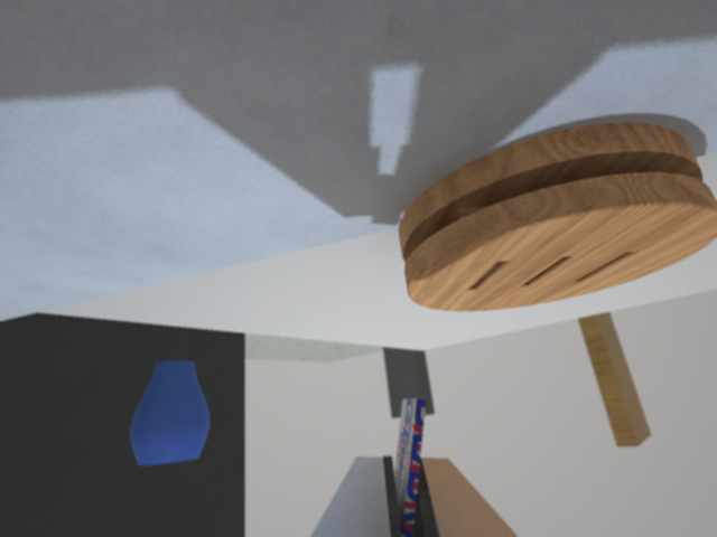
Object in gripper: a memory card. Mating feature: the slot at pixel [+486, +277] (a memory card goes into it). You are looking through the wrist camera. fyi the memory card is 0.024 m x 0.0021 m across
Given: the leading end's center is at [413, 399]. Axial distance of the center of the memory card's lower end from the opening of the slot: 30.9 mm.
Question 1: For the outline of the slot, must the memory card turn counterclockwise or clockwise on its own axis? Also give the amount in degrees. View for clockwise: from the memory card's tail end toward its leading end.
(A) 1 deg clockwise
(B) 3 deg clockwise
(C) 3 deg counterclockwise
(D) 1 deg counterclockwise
B

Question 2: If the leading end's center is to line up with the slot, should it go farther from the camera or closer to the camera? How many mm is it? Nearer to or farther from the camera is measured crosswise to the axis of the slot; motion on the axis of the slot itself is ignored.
Farther, 11.5 mm

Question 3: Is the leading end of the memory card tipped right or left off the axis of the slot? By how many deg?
Right, 15 deg

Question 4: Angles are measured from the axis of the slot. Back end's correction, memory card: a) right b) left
a

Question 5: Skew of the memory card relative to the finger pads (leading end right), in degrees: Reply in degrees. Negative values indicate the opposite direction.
9
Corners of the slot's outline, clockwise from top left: [467, 291], [499, 262], [509, 261], [475, 290]
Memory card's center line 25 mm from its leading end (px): [400, 514]
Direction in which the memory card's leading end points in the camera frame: [0.17, -0.93, 0.32]
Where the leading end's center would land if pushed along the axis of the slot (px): [396, 281]
